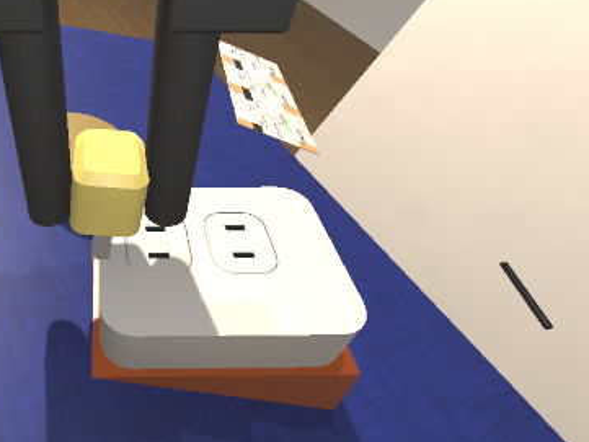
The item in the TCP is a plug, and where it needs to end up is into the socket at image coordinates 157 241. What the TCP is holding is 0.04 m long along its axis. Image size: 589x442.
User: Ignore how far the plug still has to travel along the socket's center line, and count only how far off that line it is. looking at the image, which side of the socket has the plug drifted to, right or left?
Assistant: left
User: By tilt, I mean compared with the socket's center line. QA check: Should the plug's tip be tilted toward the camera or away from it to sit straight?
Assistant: The tip should be tilted 5.5° away from the camera.
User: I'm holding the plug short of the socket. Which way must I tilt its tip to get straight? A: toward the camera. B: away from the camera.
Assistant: B
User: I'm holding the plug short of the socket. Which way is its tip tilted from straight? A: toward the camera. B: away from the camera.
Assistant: A
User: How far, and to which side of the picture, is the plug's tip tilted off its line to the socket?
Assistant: 4.9° to the left
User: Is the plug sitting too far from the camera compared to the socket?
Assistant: No
